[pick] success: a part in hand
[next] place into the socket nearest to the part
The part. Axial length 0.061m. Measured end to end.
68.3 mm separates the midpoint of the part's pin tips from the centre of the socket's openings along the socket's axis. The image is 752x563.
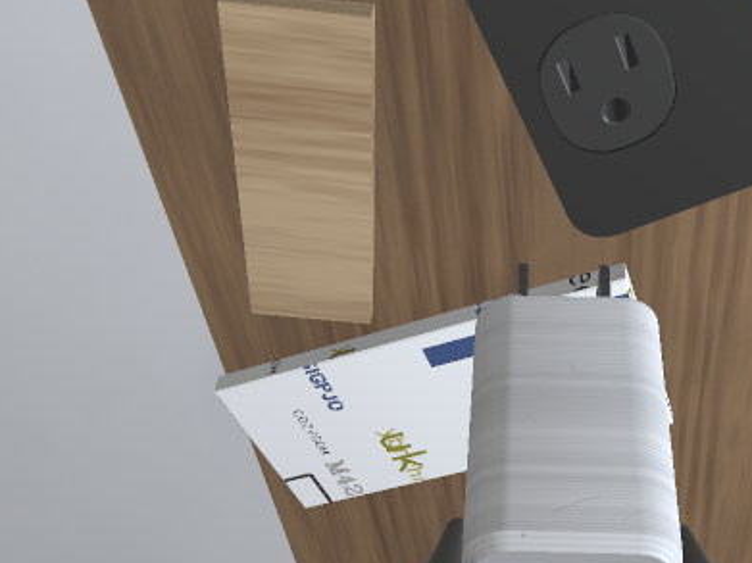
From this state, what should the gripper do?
Swing the part's back end 2.8° closer to the camera, pivoting on its tip. Turn it 25.2° counterclockwise, as seen from its back end. Shift the part 10.9 mm right and 1.2 mm closer to the camera. Then push it straight in.
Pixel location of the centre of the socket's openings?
(606, 86)
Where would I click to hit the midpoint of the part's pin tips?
(560, 302)
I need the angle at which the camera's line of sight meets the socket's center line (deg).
26.9
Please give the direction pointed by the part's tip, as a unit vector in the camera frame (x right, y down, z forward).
[0.03, -0.79, 0.62]
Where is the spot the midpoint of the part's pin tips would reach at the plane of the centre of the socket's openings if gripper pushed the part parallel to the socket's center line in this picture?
(554, 98)
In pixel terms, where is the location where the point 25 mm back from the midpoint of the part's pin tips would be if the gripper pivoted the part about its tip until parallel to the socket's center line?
(563, 409)
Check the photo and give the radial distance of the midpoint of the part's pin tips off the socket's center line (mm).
11.0
